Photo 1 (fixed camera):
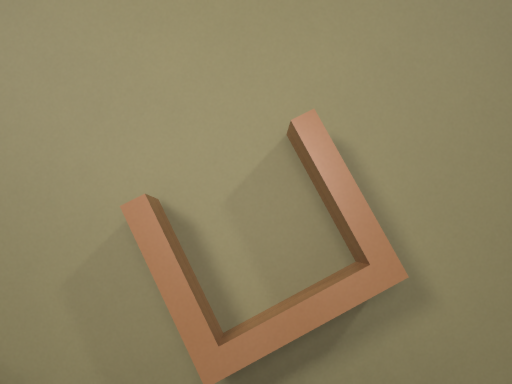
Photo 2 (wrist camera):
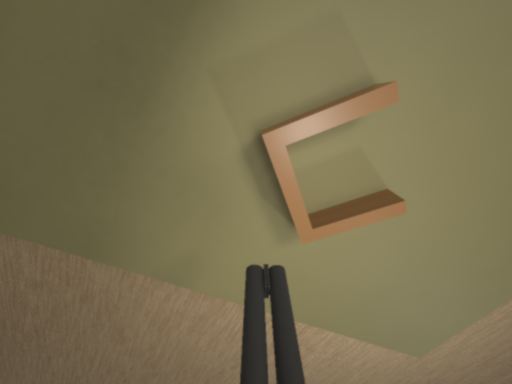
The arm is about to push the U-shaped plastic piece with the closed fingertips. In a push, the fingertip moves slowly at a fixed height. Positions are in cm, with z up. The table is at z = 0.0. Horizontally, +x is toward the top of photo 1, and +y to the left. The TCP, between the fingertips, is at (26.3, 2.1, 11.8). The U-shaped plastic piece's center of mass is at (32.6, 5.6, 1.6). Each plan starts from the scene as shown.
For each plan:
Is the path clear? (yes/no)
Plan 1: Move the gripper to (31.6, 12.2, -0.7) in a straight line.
no
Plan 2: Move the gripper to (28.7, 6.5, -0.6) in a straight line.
no
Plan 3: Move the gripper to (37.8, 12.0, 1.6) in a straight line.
yes
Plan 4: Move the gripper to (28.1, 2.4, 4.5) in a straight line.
yes
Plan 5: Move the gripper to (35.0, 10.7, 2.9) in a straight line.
yes
